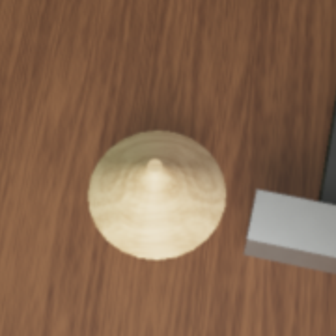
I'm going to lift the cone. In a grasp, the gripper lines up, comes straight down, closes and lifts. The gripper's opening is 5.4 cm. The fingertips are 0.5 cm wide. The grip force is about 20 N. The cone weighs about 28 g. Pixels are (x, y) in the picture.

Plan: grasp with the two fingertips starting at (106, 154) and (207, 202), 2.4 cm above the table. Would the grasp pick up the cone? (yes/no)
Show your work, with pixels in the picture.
Way in: clear.
The fingers overlap it by 1.0 cm from their tips.
They meet a corner or a slope.
That's too steep for friction to hold.
Answer: no
